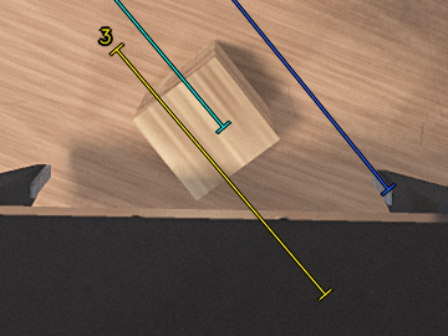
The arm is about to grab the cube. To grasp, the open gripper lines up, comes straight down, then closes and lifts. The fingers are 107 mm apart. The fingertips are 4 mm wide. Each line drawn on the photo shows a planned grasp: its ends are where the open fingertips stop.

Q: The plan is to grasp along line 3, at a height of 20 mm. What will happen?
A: It's held firmly, and lifts cleanly.
